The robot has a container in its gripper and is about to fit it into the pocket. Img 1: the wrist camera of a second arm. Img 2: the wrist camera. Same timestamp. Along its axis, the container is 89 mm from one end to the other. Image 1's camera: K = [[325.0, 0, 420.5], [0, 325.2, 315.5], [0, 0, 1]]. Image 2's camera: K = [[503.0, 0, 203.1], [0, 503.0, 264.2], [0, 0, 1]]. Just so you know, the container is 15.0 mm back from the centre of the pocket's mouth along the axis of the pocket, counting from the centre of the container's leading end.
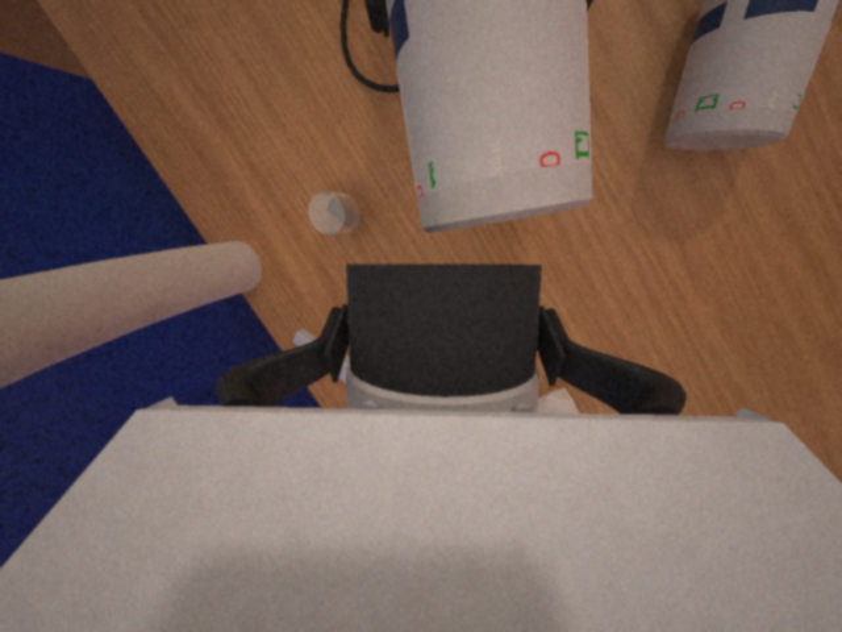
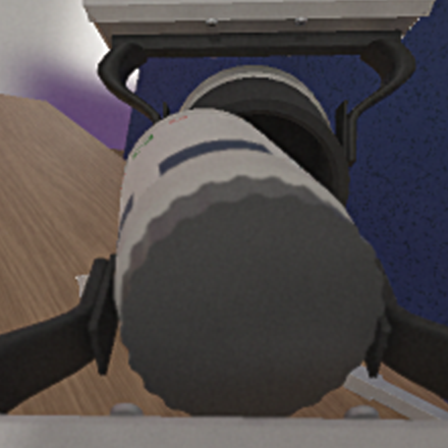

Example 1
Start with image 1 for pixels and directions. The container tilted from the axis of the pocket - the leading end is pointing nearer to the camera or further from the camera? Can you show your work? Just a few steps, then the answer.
If it were straight, the container would be seen about 97° from end-on
It's seen about 90° from end-on
Its tail end leans 97 - 90 = 7° nearer to the camera, so its leading end points further from the camera
Final answer: Further
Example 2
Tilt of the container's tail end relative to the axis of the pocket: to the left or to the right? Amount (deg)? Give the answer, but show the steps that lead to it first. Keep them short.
Leading end at (502, 220)
50 mm back along its center line: (485, 53)
If it were straight, that would be at (508, 59)
The difference has a component of 24.4 px to the left
At about 3.27 px/mm, that's 24.4 / 3.27 = 7.5 mm
Its tail end leans asin(7.5 / 50) = 9° that way, so its leading end points to the right
Final answer: Left, 9°
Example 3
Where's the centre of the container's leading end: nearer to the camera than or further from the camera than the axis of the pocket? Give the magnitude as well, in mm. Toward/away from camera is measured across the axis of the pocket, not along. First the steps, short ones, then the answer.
Image 1: leading end at (502, 220), pocket at (442, 264)
Image 2: leading end at (201, 188), pocket at (255, 193)
Let g be the gap along the axis, d the offset away from image 1's camera, and s the offset to the right in image 1
s ≈ 21.1 mm
In image 1 it looks 15.0 mm out along the axis: 1.0 g + 0.01 d = 15.0
In image 2 it looks -4.4 mm out along the axis: 0.4 g + 0.88 d - 0.24 s = -4.4
Solving: g = 15.1 mm, d = -6.1 mm
Final answer: Nearer, 6.1 mm
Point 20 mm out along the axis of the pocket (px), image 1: (442, 209)
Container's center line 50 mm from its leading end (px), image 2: (223, 244)
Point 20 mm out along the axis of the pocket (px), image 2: (258, 215)
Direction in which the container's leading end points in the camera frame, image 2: [-0.13, -0.43, 0.89]
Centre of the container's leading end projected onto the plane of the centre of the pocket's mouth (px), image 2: (202, 173)
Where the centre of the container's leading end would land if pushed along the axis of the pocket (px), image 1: (500, 264)
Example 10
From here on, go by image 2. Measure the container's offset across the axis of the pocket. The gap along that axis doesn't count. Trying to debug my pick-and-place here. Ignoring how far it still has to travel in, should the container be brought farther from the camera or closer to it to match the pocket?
Farther
